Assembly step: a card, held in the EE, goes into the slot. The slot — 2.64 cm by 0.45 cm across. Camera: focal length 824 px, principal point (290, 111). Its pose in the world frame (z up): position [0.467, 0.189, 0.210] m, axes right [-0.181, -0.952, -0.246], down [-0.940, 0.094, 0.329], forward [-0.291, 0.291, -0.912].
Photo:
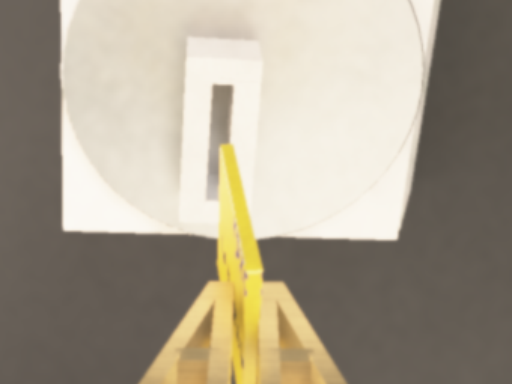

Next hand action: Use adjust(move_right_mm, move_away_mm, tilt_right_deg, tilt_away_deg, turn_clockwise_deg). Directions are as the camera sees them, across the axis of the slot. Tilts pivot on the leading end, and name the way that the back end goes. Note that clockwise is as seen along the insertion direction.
adjust(-0.5, 4.0, -4, -7, 3)
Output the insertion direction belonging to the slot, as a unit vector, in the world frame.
[0.10, 0.33, -0.94]
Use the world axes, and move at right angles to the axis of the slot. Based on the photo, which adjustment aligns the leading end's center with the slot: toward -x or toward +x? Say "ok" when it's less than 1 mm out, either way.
-x
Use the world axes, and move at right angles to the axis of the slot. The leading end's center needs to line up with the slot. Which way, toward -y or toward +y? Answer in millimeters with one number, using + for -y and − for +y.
-1.1
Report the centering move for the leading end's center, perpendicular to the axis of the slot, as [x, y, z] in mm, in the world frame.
[-3.9, 1.1, 0.0]
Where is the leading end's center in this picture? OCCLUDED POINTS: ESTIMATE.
(225, 206)
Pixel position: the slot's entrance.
(219, 144)
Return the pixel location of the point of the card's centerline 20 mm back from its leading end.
(240, 284)
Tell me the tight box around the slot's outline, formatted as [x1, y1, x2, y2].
[205, 83, 234, 201]
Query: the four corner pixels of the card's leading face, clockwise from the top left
(220, 143), (233, 143), (229, 263), (217, 264)
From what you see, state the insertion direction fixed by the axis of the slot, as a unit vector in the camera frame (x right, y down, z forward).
[-0.10, -0.37, 0.92]
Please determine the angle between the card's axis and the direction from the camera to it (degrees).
35
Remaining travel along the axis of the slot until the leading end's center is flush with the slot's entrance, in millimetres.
34.5 mm
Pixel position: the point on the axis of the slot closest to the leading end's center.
(223, 227)
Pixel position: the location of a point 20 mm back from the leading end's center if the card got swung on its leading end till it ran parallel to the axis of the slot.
(229, 272)
